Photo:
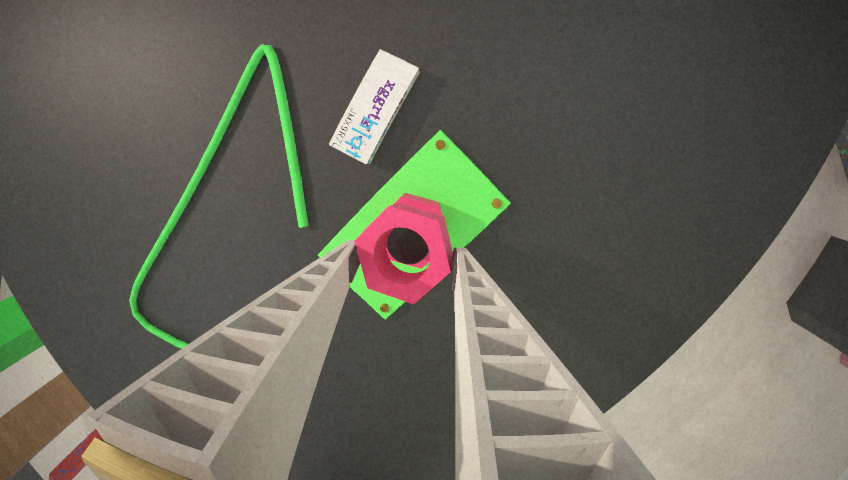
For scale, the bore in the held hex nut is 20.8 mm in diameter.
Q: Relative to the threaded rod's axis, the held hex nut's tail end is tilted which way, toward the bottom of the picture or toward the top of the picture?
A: up
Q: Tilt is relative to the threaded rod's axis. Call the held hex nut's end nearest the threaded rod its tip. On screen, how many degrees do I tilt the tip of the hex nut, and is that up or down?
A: 4°, up
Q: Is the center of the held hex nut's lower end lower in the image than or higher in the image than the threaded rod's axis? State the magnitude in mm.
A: higher, 0.5 mm
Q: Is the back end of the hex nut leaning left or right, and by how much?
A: Left, 8°
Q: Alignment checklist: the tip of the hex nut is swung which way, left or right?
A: right
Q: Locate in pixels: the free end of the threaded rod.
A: (408, 243)
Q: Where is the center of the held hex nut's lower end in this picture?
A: (411, 247)
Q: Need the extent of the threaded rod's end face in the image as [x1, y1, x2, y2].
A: [387, 222, 429, 263]
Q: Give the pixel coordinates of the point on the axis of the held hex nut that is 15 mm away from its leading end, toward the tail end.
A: (402, 254)
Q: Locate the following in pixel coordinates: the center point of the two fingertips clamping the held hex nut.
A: (405, 255)
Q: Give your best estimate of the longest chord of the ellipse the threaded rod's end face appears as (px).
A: 42 px
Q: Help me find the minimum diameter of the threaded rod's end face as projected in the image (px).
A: 41 px
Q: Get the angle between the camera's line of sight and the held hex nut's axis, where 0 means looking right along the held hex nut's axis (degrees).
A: 16°
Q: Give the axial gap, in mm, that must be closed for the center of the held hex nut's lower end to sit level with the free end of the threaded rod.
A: Unclear when looking along the axis: probably 0 to 13 mm. A look from the side would settle it.
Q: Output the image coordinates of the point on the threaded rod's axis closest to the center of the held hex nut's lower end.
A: (406, 248)
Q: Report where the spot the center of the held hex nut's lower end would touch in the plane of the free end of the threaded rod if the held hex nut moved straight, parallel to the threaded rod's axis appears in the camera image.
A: (412, 242)
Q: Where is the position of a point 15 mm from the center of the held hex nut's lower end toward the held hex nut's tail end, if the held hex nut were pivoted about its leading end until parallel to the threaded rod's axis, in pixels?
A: (408, 257)
